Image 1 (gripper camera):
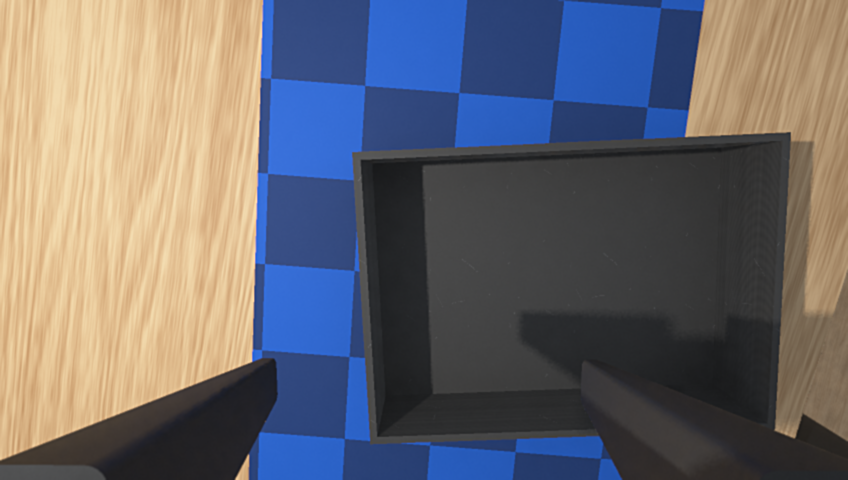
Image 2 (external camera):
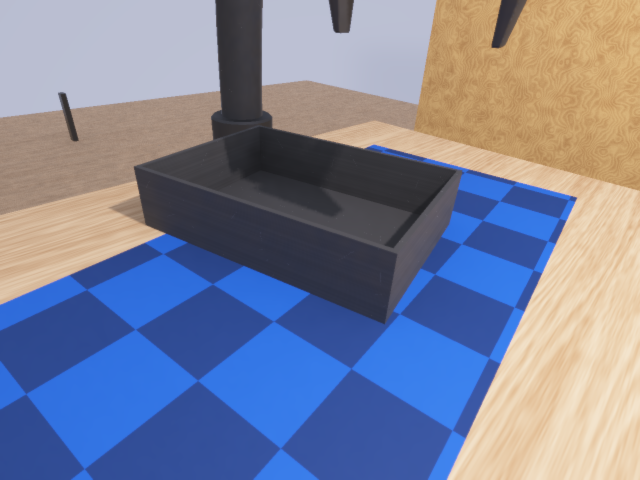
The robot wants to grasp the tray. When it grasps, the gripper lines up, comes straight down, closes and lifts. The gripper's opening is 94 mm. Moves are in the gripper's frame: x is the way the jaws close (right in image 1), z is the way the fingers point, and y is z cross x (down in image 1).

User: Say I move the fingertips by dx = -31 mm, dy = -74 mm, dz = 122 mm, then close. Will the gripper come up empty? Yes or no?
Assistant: Yes

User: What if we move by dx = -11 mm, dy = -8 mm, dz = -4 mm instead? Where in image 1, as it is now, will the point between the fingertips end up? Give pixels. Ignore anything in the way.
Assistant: (390, 358)

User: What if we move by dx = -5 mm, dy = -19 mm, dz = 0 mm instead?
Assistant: (412, 318)

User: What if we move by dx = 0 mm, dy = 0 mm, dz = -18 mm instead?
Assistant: (428, 407)

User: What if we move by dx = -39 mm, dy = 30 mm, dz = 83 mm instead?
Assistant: (349, 365)

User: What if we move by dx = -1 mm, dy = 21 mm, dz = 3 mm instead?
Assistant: (425, 439)

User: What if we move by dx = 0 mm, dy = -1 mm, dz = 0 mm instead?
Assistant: (428, 377)

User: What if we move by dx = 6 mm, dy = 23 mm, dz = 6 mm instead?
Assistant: (446, 436)

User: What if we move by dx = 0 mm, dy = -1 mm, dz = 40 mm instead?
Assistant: (428, 334)
